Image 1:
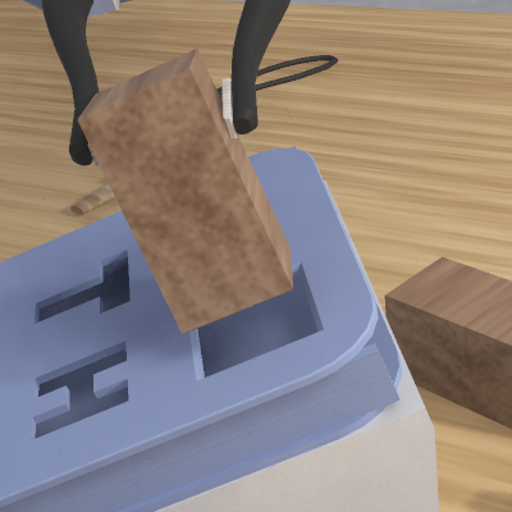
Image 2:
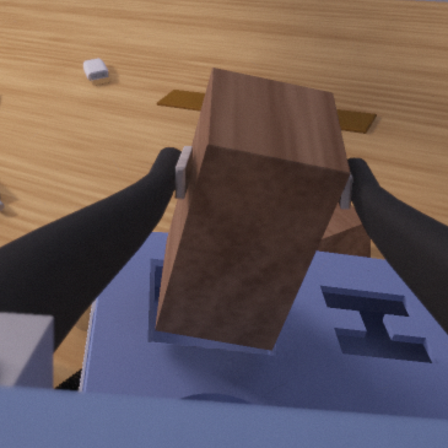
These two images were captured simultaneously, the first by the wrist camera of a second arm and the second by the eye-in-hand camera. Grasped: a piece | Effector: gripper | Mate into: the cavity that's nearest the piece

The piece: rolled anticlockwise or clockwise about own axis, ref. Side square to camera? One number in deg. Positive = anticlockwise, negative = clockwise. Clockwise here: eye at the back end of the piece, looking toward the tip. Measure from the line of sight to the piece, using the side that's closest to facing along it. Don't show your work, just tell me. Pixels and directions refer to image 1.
-10
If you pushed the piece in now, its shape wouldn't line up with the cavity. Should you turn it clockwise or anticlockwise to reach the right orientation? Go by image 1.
Turn it anticlockwise.
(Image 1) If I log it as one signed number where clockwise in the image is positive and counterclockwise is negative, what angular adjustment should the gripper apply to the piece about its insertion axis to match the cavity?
-4°
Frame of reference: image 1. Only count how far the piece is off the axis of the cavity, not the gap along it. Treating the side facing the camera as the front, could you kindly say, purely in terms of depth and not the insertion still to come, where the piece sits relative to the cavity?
Behind it
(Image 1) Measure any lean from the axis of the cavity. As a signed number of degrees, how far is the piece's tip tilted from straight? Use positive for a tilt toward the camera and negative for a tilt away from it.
+12°
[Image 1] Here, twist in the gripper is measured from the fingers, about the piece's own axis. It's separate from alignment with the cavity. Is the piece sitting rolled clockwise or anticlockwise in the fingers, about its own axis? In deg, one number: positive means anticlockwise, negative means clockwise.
2
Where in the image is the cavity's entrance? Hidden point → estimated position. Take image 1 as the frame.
(251, 318)
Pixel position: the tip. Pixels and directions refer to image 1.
(239, 290)
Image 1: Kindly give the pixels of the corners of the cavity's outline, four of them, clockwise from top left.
(192, 310), (296, 267), (316, 328), (201, 375)
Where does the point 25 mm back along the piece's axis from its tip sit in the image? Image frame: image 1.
(193, 194)
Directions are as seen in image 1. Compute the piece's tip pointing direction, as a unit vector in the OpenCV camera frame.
[0.43, 0.89, 0.16]
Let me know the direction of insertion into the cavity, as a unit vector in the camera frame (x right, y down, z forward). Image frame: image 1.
[0.42, 0.84, 0.36]
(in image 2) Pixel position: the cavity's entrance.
(209, 303)
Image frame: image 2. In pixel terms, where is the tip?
(215, 292)
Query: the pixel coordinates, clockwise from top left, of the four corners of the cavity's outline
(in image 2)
(155, 262), (255, 274), (271, 350), (154, 338)
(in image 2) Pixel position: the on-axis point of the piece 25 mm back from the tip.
(241, 218)
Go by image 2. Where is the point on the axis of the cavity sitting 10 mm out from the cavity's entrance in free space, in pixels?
(217, 270)
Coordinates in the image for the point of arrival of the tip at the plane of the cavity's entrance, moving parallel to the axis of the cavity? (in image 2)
(210, 313)
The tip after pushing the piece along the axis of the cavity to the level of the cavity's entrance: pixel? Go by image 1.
(249, 311)
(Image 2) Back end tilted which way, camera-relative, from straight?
Toward the camera.
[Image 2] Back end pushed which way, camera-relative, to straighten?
Away from the camera.
